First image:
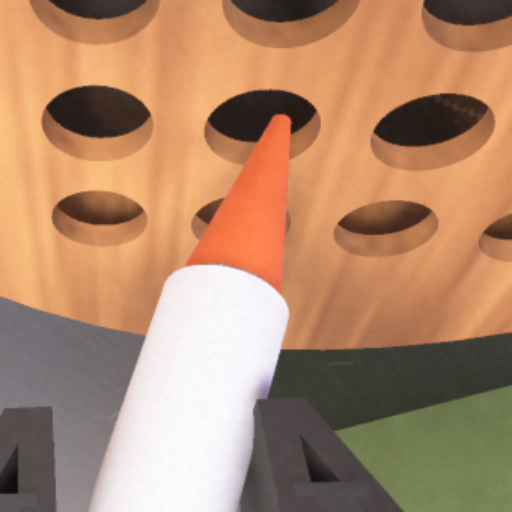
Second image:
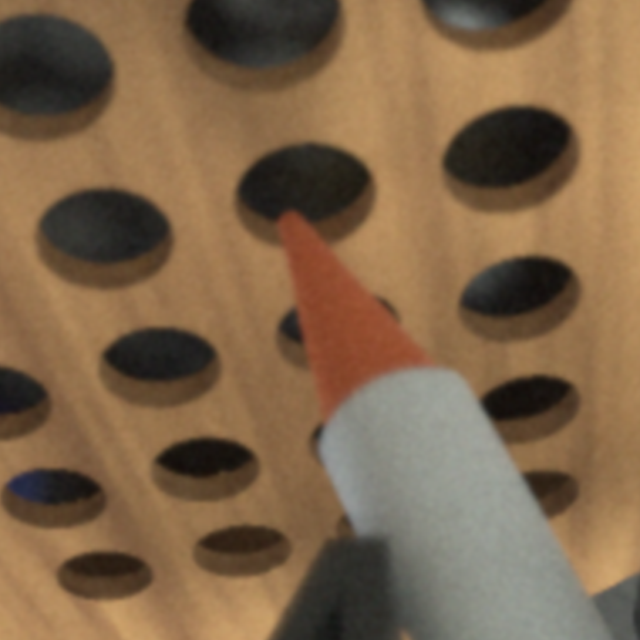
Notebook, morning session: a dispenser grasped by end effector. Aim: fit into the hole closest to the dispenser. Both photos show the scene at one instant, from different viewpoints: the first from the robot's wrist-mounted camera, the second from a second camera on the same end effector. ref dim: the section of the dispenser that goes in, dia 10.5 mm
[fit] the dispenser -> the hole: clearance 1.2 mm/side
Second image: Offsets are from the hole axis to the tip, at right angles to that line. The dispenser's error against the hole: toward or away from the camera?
Away

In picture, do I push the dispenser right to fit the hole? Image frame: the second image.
Yes

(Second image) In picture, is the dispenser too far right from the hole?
No

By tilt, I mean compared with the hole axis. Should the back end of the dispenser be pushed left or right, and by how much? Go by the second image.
Left, 15°

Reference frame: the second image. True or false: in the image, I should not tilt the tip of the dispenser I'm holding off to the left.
True
